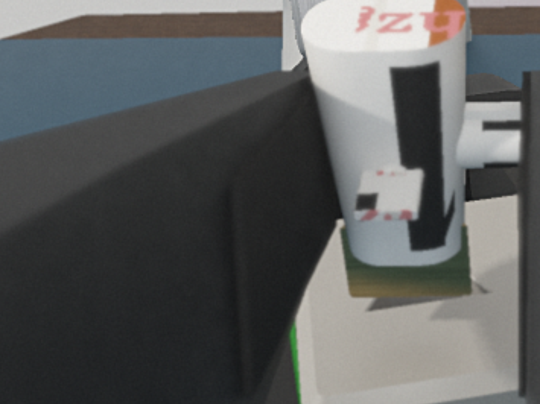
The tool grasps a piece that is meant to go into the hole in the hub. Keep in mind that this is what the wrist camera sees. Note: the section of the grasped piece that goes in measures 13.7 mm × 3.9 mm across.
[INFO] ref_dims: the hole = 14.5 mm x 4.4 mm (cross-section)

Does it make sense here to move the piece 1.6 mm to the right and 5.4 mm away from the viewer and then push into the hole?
No. Swing the piece's rear end 5° toward the viewer, pivoting on its tip. Roll it 12° anticlockwise, as seen from its rear end. Then make that move, and slide it straight in.
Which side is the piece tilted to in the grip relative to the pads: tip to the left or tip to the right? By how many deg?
2° right
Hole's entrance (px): [426, 287]
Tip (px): [412, 285]
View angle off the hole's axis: 43°
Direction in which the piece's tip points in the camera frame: [0.03, 0.83, 0.55]
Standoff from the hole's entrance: 6.2 mm
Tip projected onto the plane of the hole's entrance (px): [415, 322]
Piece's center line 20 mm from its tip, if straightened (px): [400, 150]
